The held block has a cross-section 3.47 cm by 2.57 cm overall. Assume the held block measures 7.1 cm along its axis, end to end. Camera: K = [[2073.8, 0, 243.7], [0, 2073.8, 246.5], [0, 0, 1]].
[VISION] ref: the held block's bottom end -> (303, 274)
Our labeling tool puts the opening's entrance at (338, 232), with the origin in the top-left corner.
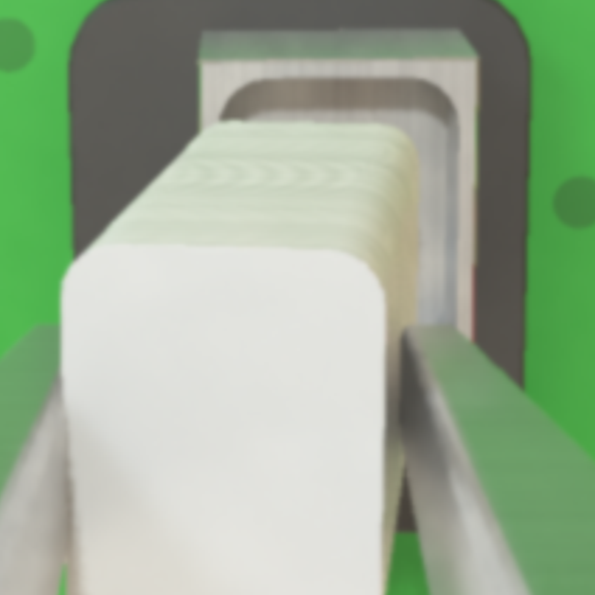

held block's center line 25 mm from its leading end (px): (281, 326)
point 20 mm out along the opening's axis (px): (346, 273)
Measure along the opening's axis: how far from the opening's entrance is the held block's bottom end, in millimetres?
Hard to tell when looking along the axis: about 15 to 42 mm. A side view would settle it.
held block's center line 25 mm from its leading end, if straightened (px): (310, 337)
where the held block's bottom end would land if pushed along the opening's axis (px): (298, 228)
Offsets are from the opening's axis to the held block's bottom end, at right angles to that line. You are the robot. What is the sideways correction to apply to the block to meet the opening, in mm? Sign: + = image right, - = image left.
+4.9 mm
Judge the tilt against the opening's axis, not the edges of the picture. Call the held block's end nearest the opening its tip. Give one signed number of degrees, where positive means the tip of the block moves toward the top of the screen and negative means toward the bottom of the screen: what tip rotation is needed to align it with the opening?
3
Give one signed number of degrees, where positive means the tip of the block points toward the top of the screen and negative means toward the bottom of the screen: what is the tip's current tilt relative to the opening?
-3
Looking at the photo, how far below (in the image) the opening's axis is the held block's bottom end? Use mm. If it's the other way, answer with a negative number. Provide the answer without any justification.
-0.5
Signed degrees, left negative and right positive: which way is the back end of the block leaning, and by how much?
-7°
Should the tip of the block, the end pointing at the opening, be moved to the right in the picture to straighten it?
No
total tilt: 7°
